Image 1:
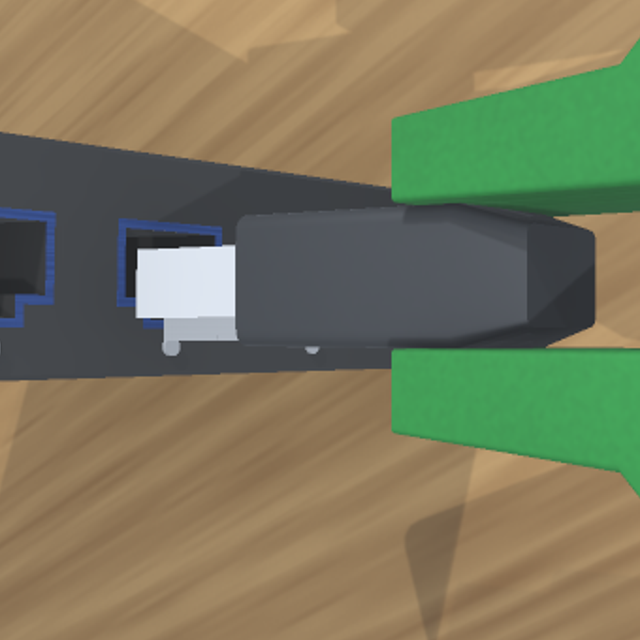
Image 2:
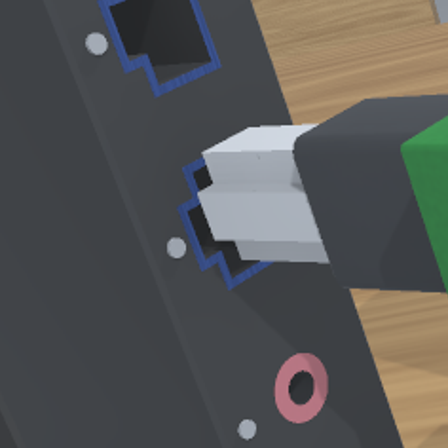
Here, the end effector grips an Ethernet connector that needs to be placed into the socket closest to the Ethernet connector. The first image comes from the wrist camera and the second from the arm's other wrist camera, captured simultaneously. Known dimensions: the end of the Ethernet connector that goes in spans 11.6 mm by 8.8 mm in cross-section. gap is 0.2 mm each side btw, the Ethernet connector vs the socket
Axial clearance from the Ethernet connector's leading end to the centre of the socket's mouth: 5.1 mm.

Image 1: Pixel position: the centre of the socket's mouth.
[171, 265]

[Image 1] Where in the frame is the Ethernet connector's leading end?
[181, 285]

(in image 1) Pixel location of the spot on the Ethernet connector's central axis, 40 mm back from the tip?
[507, 278]

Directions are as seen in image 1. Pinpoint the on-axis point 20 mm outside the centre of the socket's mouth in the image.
[313, 264]

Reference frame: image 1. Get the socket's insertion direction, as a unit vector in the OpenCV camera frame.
[-0.84, -0.03, 0.54]

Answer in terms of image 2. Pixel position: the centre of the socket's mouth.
[236, 212]

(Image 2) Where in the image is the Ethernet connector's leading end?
[244, 193]

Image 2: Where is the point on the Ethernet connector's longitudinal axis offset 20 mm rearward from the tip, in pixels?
[392, 192]

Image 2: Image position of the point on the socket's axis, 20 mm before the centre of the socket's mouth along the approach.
[375, 214]

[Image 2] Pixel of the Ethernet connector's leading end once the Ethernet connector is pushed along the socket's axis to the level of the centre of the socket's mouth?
[210, 193]

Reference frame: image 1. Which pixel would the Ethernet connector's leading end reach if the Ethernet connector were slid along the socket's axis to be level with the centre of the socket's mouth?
[147, 285]

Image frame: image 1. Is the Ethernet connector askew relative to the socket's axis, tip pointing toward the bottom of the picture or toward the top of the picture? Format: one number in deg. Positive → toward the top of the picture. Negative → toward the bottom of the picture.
-1

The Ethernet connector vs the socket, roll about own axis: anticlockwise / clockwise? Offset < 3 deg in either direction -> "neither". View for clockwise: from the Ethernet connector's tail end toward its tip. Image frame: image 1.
neither

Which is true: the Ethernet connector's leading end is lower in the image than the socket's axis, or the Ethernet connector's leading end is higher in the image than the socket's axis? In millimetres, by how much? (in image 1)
lower, 2.1 mm

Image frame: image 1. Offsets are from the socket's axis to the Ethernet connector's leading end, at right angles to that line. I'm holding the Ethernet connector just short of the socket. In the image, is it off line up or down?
down

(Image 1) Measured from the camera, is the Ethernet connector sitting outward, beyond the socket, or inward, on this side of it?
Inward

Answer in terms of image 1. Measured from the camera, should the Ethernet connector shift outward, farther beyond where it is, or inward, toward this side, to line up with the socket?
Outward

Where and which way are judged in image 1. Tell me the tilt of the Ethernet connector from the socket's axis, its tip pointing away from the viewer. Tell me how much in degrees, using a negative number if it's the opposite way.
0
